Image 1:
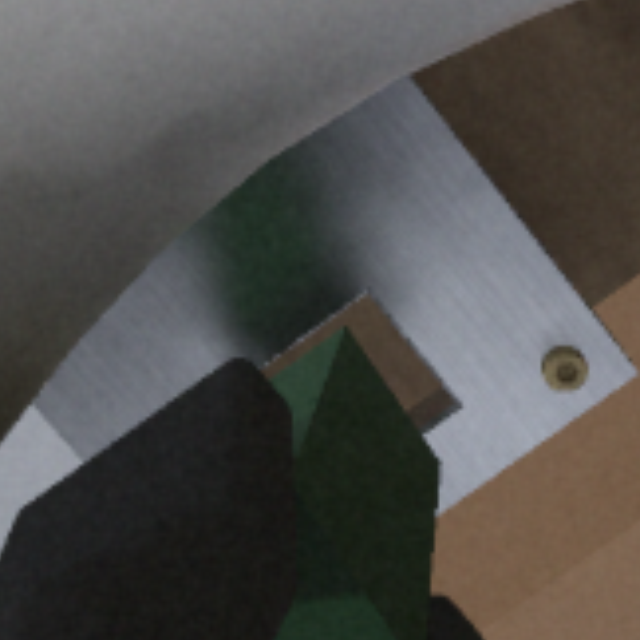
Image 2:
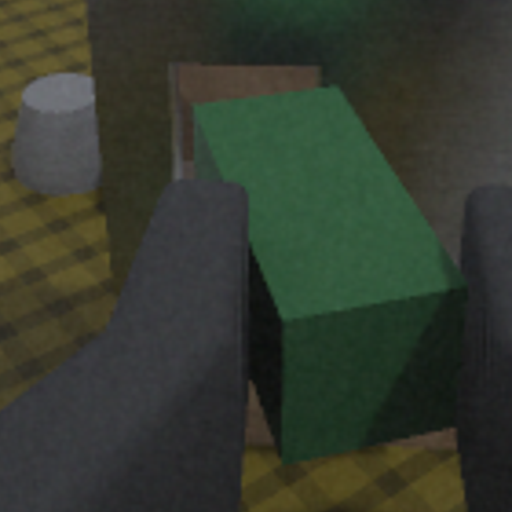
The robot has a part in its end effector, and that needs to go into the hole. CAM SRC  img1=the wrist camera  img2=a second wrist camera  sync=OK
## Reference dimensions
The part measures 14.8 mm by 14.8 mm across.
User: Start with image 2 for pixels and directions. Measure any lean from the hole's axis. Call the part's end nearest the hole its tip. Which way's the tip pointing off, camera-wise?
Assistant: Away from the camera.

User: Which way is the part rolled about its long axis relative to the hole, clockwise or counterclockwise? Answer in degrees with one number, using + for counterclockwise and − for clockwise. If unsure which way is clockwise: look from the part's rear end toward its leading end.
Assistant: 0.0

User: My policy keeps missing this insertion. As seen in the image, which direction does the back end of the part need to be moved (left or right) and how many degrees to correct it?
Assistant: Left, 16.8 degrees

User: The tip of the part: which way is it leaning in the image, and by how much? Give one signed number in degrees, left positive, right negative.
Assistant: 16.8°

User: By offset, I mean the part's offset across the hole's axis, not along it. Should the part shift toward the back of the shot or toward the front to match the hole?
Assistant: Toward the back

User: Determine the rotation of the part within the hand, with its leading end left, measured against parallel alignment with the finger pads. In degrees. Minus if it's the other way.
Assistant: +17.0
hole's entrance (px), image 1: [352, 394]
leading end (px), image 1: [329, 437]
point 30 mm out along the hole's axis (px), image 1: [390, 625]
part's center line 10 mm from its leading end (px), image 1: [314, 484]
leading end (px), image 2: [266, 158]
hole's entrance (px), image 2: [245, 128]
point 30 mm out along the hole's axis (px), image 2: [225, 315]
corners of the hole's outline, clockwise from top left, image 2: [173, 66], [315, 69], [312, 185], [179, 183]
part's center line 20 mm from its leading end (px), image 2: [324, 276]
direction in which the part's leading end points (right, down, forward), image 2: [-0.29, -0.47, 0.83]
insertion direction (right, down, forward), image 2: [0.00, -0.52, 0.86]
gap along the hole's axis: 8.4 mm
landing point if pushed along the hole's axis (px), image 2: [269, 115]
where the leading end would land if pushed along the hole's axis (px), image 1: [323, 385]
